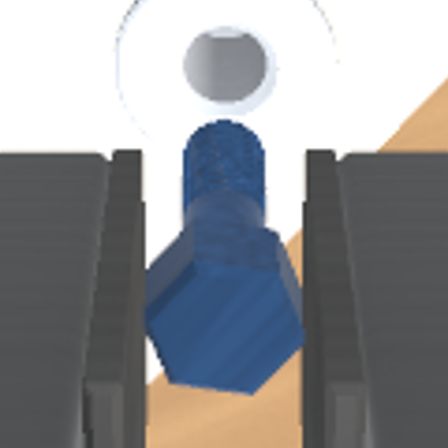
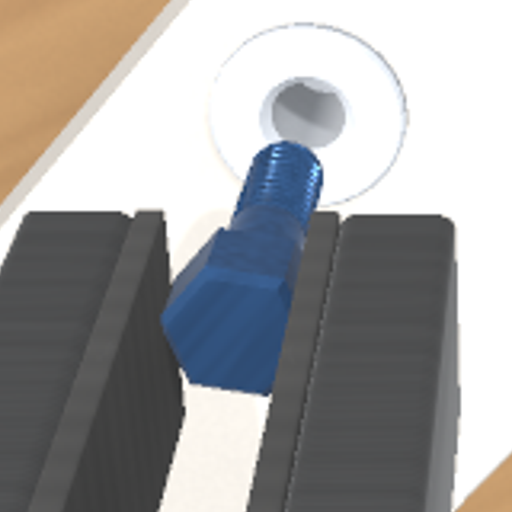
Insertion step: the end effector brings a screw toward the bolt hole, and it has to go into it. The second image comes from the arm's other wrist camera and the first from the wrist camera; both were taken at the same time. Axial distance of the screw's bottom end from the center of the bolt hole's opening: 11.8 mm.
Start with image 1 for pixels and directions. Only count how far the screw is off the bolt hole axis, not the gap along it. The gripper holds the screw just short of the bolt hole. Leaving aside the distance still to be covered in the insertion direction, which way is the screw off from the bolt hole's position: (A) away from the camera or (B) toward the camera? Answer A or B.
A
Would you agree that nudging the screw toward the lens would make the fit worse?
No
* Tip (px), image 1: (223, 154)
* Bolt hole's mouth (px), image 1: (225, 70)
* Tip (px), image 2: (287, 173)
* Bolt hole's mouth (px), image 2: (306, 120)
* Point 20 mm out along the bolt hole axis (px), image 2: (270, 235)
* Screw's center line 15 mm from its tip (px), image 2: (256, 268)
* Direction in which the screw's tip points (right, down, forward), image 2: [0.02, -0.31, 0.95]
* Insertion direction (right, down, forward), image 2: [0.02, -0.31, 0.95]
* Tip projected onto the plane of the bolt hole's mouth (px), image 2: (307, 109)
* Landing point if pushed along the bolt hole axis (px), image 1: (223, 82)
